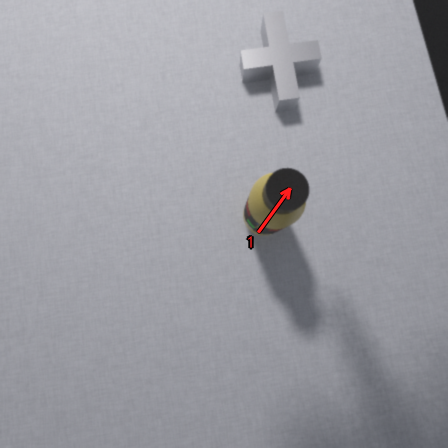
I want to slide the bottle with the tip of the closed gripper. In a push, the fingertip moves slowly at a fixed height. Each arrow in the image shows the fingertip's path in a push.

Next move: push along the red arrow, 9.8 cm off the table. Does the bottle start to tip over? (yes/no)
yes
